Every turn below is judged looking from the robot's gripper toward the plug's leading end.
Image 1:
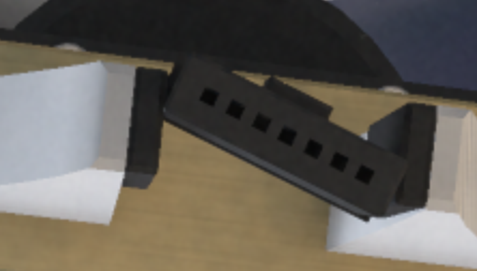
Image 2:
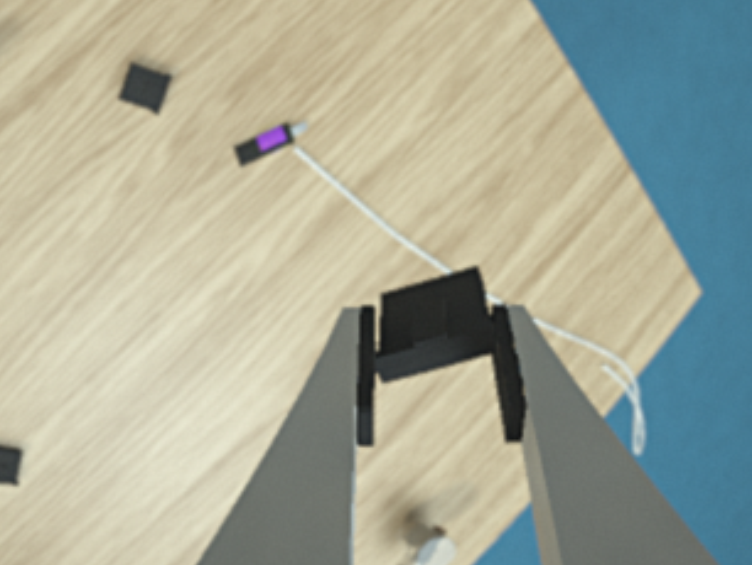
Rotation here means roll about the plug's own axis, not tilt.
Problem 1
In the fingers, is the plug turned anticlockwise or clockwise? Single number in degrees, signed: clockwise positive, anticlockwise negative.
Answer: -19

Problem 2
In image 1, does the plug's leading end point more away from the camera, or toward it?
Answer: Toward
